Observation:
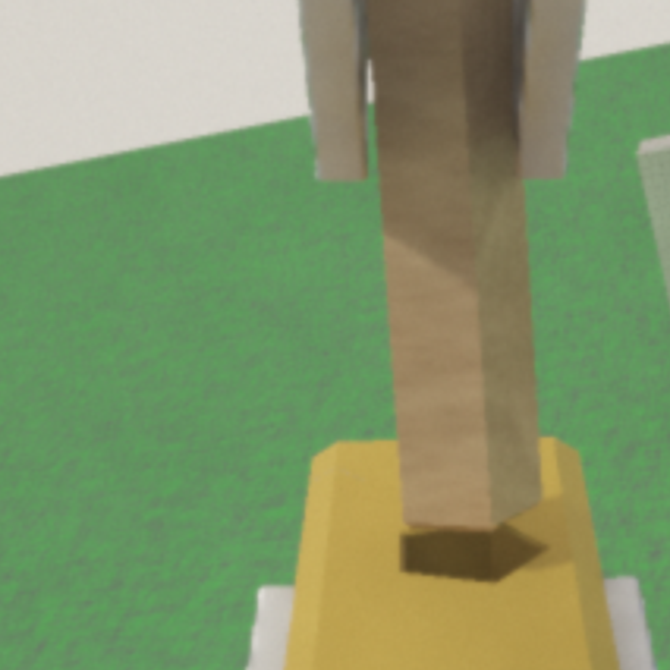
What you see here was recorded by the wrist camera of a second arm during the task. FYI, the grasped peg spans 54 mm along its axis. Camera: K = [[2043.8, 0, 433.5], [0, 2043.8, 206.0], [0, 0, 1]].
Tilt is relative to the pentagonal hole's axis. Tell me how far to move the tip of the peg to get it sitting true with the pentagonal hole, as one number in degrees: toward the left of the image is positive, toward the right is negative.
2.3°

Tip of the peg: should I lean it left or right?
Left.

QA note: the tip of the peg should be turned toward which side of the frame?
Left

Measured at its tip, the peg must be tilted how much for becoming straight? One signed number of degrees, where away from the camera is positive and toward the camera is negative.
+4.7°

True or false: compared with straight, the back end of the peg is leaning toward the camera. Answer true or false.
false
